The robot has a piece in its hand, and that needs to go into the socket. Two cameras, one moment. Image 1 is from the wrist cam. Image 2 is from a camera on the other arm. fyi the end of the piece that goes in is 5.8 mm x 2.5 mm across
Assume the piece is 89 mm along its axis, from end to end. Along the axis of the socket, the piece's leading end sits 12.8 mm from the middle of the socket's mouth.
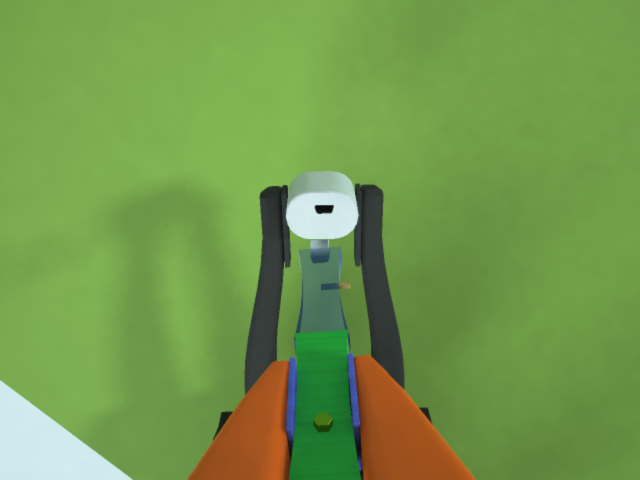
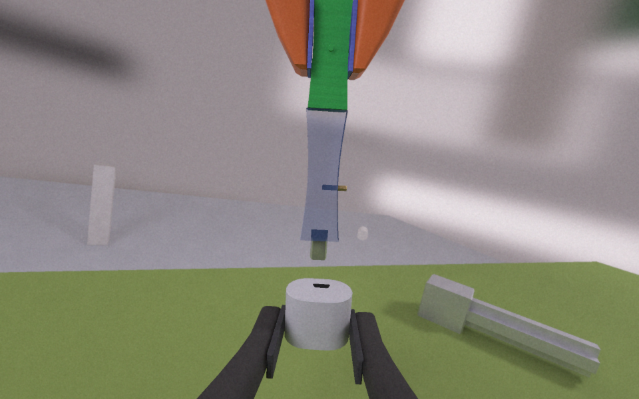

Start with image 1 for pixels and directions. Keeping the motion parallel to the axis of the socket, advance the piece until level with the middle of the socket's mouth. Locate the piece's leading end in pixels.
(319, 224)

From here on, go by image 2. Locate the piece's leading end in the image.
(318, 258)

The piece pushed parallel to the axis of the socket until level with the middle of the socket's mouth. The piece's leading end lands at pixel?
(316, 292)

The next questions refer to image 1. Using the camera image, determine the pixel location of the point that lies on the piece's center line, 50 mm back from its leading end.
(322, 346)

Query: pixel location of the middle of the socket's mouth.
(324, 209)

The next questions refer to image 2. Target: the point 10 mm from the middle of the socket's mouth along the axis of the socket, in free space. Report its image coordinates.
(322, 260)

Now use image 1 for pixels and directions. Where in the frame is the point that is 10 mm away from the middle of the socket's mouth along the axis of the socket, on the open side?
(324, 222)

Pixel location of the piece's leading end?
(319, 243)

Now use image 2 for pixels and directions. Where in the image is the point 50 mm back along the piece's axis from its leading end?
(326, 108)

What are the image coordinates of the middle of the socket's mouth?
(321, 285)

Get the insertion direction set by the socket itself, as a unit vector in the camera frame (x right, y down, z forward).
[-0.06, 0.98, 0.19]

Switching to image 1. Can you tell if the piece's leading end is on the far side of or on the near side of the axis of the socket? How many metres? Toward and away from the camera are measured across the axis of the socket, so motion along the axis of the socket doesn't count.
Far side, 0.0057 m

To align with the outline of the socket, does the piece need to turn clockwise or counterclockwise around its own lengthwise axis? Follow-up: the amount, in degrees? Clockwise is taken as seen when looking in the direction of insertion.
Clockwise, 3°

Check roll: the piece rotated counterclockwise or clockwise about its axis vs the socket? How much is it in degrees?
Counterclockwise, 3°

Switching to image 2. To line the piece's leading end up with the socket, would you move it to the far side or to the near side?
Far side

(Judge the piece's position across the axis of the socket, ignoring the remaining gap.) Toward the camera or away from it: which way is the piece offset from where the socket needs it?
Toward
